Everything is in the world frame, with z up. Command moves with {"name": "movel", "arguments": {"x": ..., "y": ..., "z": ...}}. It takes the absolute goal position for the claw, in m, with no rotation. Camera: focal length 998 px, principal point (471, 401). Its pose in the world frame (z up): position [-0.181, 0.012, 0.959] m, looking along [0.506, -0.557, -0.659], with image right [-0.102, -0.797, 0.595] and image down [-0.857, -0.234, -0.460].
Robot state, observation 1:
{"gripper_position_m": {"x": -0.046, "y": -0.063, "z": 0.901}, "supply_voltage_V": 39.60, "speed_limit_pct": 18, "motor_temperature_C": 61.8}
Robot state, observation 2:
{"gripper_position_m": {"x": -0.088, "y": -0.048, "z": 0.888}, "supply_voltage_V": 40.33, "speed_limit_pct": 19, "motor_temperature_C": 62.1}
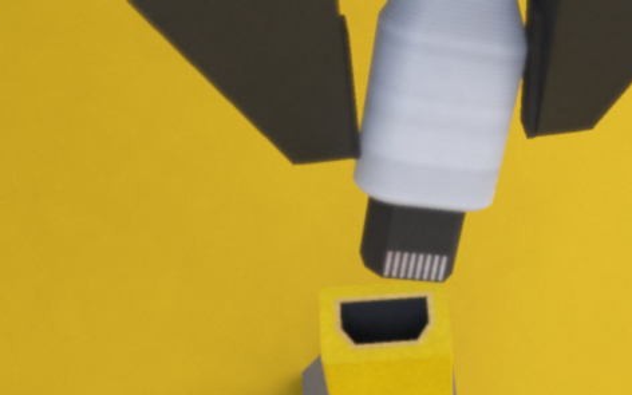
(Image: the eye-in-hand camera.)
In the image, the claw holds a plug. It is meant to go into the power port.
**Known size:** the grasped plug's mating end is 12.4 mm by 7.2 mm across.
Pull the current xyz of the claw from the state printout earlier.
{"x": -0.088, "y": -0.048, "z": 0.888}
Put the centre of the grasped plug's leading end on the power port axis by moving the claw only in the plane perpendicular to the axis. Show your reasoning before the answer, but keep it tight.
Now at {"x": -0.088, "y": -0.048, "z": 0.888}
Move by {"x": 0.002, "y": 0.003, "z": -0.002}
x: -0.088 + 0.002 = -0.086
y: -0.048 + 0.003 = -0.045
z: 0.888 - 0.002 = 0.886
Final answer: {"name": "movel", "arguments": {"x": -0.086, "y": -0.045, "z": 0.886}}
